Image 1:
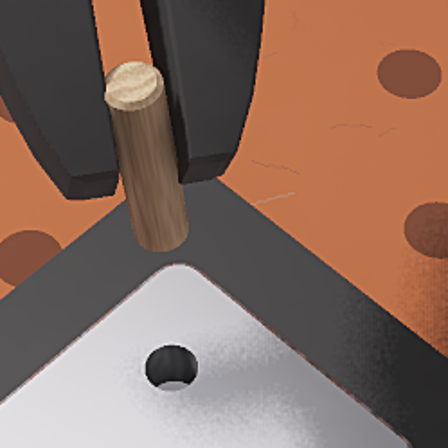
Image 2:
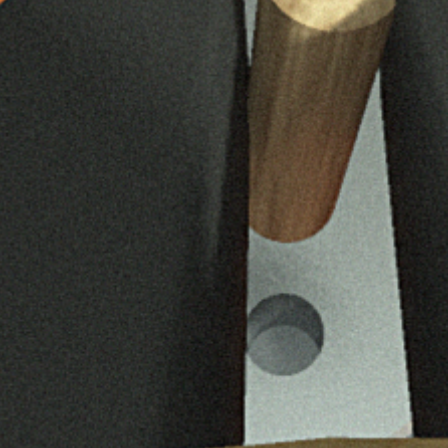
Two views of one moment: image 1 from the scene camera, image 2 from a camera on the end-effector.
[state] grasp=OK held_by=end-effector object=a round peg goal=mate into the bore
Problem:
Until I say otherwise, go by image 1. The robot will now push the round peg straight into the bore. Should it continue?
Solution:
No. Swing the round peg's top 4.3 degrees right, pivoting on its tip. Then push it straight in.
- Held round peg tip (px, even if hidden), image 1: (161, 231)
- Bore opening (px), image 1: (171, 367)
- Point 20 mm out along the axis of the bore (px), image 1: (167, 311)
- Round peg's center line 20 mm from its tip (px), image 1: (147, 160)
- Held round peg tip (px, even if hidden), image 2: (285, 197)
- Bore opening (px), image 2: (283, 333)
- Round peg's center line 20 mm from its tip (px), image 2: (305, 99)
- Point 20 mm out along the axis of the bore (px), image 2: (284, 282)
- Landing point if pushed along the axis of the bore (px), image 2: (283, 335)
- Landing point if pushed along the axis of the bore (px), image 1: (171, 367)
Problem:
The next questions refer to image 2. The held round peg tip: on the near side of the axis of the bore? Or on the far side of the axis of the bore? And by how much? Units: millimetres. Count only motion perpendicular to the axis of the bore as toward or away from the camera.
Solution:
0.2 mm to the near side
